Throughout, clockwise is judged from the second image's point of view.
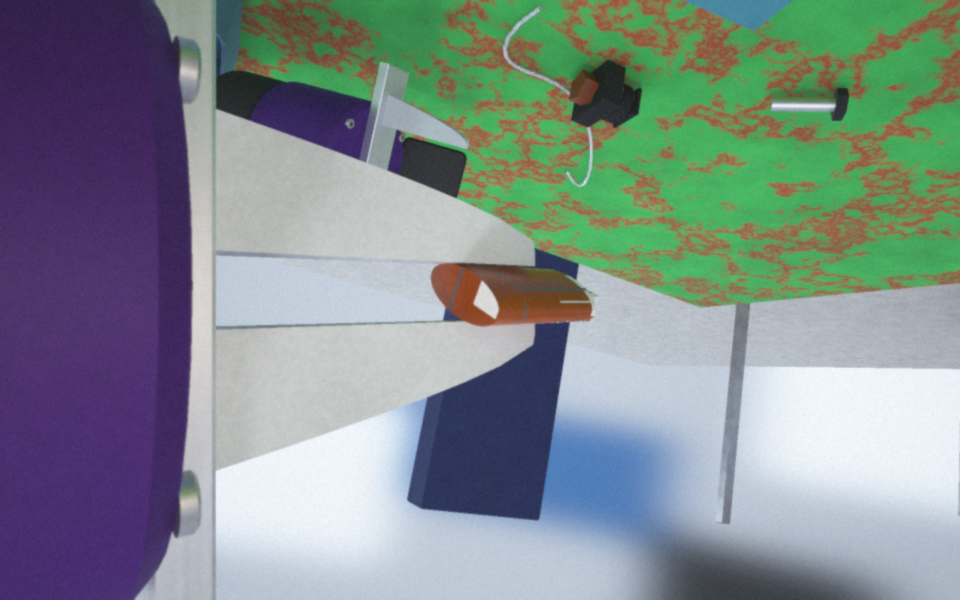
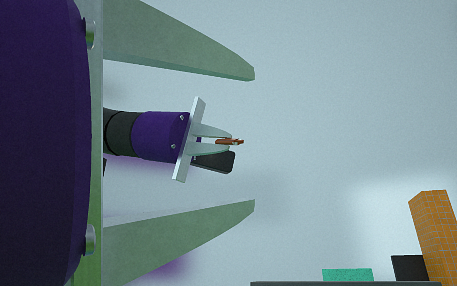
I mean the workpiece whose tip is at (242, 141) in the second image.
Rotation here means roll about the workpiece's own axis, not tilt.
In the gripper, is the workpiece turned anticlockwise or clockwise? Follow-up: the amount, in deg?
27° anticlockwise
